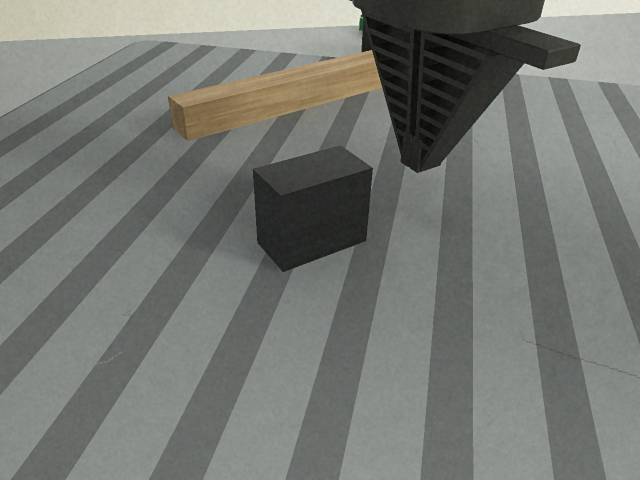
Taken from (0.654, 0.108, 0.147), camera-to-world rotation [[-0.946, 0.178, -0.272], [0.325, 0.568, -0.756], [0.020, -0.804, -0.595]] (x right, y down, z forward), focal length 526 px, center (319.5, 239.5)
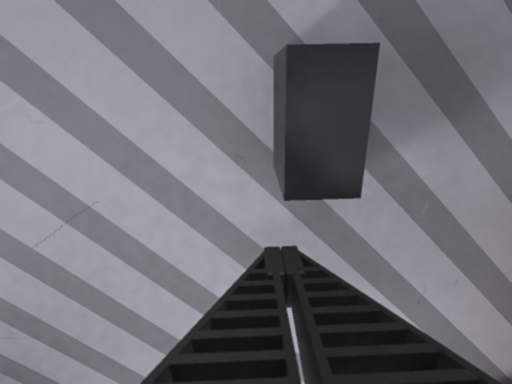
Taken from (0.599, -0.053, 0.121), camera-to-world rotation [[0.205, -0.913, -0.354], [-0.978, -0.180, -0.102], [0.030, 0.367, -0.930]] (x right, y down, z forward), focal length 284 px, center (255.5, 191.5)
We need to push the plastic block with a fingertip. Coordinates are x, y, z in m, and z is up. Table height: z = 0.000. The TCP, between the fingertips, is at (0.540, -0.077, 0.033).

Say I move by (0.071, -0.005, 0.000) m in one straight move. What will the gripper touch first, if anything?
The plastic block
